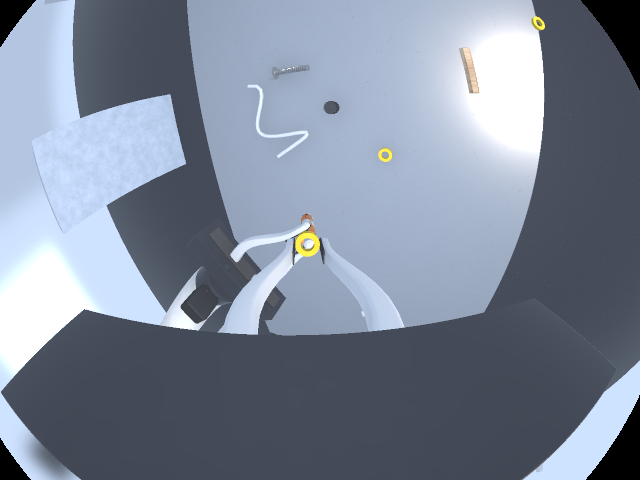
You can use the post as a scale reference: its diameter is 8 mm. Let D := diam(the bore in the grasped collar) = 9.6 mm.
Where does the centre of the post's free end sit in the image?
(309, 245)
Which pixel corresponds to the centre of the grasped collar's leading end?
(307, 242)
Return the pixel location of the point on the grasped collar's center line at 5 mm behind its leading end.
(307, 244)
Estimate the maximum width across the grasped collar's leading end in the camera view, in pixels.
24 px
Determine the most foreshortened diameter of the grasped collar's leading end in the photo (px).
23 px
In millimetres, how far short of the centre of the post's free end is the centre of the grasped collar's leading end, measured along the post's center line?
3.9 mm
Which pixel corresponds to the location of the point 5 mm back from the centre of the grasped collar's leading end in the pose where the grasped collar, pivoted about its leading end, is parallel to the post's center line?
(307, 244)
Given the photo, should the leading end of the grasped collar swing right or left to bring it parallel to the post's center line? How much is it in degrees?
Hard to tell from this view: somewhere between 5.0 degrees left and 23.0 degrees right. I'd look again from closer, or from another side.
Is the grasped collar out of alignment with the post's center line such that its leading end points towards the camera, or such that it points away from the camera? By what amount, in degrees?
Unclear from this view: probably between 15.0 degrees towards and 15.0 degrees away. I'd look again from closer, or from another side.
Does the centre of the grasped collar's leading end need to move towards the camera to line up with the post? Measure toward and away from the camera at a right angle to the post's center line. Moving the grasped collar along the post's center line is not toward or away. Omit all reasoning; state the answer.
no
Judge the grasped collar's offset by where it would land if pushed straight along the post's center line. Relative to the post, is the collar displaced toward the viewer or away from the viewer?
Toward the viewer
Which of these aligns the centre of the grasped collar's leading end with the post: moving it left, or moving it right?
right
